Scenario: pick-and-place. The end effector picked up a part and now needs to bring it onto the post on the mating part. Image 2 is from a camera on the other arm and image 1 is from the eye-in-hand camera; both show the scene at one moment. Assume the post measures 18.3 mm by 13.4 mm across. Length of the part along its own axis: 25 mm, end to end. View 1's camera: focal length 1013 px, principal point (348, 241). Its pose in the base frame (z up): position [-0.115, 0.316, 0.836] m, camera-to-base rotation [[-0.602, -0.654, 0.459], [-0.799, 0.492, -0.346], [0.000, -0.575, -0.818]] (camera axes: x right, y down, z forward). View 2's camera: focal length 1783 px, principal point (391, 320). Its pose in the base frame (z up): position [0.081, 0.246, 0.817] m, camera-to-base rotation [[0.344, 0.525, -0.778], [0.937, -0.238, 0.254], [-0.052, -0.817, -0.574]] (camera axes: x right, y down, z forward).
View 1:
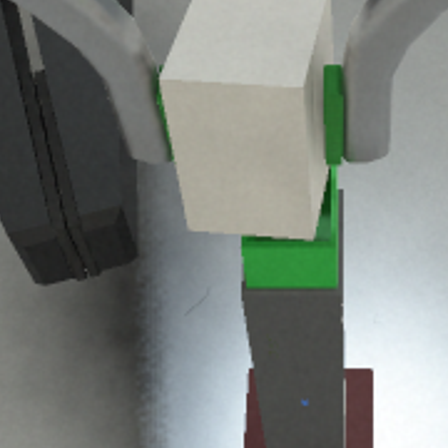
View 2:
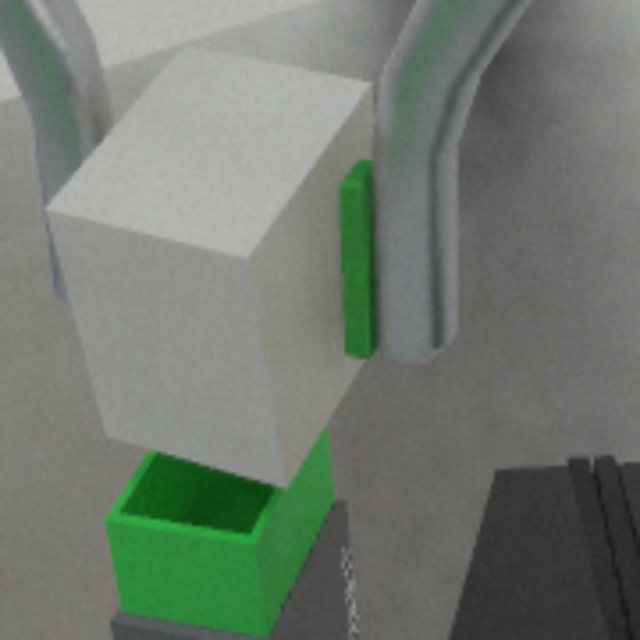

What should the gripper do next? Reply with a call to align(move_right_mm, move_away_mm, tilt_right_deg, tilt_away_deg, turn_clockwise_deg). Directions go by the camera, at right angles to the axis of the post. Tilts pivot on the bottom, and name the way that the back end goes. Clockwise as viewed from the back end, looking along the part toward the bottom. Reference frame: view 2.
align(-4.0, -1.7, 2, 8, -7)

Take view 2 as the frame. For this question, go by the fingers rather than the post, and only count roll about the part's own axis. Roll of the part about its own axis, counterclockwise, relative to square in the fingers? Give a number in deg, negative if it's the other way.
-7

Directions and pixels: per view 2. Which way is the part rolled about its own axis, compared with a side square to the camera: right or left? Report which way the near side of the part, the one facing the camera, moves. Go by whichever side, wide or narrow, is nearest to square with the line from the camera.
Left
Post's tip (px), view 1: (290, 196)
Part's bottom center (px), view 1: (266, 181)
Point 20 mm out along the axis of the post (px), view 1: (283, 101)
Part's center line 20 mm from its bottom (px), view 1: (252, 62)
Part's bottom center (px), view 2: (254, 374)
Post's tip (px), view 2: (218, 463)
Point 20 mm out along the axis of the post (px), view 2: (191, 270)
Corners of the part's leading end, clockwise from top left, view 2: (226, 272), (394, 314), (287, 491), (107, 438)
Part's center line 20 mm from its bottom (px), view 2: (222, 194)
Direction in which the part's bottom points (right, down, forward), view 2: [0.07, 0.72, 0.69]
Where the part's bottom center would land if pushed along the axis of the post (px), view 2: (263, 444)
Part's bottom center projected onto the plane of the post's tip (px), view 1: (269, 214)

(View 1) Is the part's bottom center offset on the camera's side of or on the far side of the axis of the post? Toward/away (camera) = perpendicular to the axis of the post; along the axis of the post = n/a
Camera's side

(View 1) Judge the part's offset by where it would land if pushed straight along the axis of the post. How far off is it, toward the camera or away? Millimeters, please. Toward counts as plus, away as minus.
+2.9 mm

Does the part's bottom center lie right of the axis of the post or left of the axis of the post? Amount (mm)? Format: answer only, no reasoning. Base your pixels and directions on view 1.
Left, 3.2 mm
